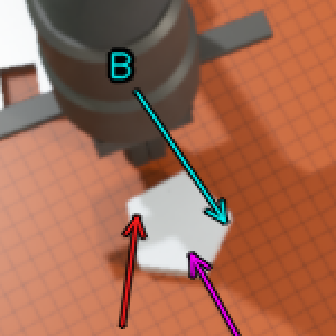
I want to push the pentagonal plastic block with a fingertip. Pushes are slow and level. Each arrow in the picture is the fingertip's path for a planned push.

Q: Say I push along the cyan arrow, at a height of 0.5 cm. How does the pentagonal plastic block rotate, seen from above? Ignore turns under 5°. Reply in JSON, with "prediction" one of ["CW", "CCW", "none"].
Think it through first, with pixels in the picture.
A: The push goes from (136, 91) to (224, 221).
In the picture, it goes mostly down.
The center of mass is at (177, 228).
The push's line passes right of the center of mass.
Pushing down, right of the center of mass, turns it clockwise.
Answer: {"prediction": "CW"}
